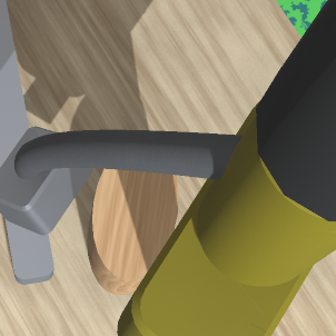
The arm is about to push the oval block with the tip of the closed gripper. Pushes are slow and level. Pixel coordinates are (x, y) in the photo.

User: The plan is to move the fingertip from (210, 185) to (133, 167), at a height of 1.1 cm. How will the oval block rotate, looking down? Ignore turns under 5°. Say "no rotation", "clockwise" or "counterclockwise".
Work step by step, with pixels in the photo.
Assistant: In the photo, it goes mostly left.
The center of mass is at (130, 218). Projected to the push's height, it's at (128, 224).
The push's line passes above the center of mass.
Pushing left, above the center of mass, turns it counterclockwise.
Answer: counterclockwise
